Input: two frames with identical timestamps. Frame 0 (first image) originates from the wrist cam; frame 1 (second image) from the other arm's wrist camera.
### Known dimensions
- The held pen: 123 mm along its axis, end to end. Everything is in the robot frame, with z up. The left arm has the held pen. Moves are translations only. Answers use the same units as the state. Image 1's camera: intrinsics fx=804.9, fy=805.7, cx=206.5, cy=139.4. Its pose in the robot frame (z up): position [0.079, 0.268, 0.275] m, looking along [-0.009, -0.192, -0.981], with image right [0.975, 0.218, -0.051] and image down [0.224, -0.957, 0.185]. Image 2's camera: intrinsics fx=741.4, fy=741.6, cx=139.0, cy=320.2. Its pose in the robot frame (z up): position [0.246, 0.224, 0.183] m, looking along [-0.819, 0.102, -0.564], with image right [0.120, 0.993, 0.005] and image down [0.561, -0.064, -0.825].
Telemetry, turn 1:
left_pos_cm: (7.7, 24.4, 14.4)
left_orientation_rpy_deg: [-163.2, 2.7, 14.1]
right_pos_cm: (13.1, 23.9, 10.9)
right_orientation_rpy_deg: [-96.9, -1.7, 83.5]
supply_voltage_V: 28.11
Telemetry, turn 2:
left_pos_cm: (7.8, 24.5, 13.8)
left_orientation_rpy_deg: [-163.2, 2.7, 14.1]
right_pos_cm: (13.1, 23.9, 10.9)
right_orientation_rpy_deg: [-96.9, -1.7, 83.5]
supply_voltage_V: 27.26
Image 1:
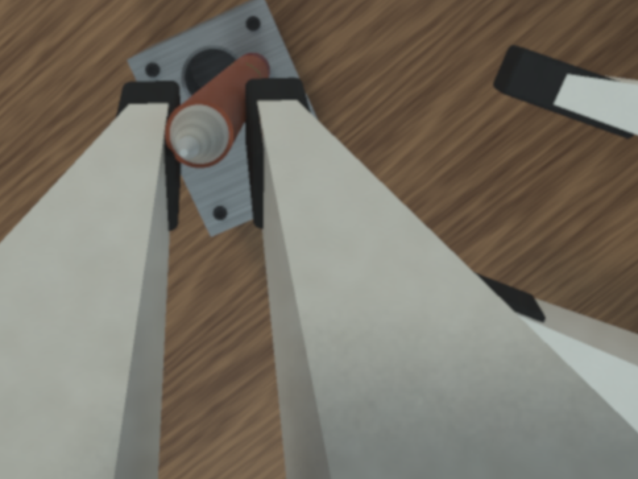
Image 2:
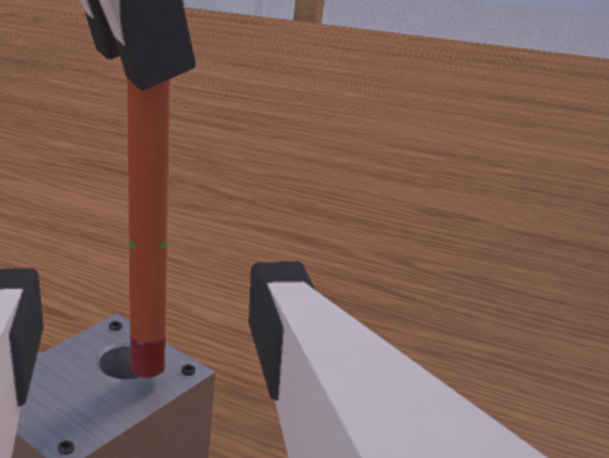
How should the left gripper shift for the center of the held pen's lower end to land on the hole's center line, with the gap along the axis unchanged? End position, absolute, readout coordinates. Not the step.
(6.8, 24.0, 13.8)

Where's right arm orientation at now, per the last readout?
[-96.9, -1.7, 83.5]
